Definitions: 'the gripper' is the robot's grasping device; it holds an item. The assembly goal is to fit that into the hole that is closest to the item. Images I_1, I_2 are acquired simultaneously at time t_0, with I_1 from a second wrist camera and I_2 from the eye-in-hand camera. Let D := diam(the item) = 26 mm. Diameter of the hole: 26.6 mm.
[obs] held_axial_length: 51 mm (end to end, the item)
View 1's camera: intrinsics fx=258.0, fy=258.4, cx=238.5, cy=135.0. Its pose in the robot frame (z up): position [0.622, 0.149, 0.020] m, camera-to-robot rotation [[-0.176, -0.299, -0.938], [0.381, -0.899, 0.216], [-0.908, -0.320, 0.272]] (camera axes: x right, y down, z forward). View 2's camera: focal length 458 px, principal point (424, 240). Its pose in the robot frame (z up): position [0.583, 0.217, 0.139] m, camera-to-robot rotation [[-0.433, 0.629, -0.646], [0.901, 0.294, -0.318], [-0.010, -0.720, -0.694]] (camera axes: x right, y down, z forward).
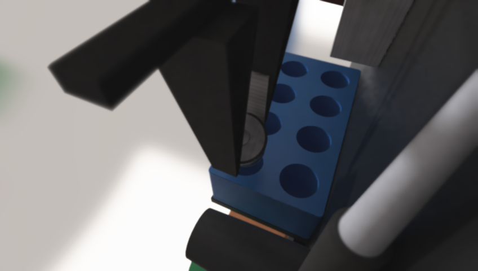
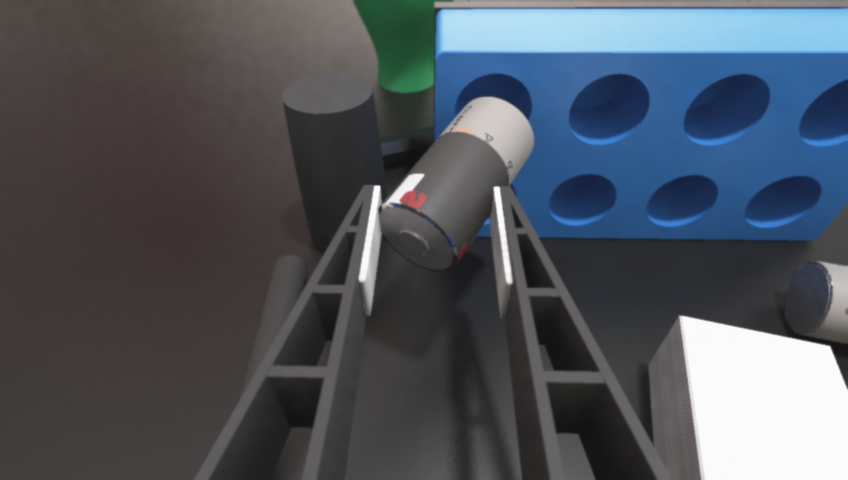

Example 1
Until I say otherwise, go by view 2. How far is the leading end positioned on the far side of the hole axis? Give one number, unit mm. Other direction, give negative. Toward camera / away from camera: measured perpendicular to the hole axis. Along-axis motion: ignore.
0.0
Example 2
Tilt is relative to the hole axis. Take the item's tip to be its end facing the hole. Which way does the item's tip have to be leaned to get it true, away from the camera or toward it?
Away
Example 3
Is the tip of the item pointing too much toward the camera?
Yes
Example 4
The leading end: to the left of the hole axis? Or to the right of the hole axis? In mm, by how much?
0.0 mm
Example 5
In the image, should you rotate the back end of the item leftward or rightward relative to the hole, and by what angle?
Rightward, 31°
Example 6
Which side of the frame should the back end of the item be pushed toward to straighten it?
Right
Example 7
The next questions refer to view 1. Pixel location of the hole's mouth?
(245, 159)
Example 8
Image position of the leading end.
(245, 147)
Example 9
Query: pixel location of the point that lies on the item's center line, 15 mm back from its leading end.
(244, 145)
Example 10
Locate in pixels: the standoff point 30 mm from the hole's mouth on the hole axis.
(246, 132)
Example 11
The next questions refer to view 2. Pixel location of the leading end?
(496, 132)
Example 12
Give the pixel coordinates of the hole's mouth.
(492, 110)
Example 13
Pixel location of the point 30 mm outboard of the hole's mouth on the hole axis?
(501, 160)
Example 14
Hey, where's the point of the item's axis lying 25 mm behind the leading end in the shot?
(459, 181)
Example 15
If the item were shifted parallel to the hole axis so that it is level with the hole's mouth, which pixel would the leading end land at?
(492, 110)
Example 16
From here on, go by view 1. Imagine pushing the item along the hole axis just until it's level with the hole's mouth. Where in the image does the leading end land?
(245, 159)
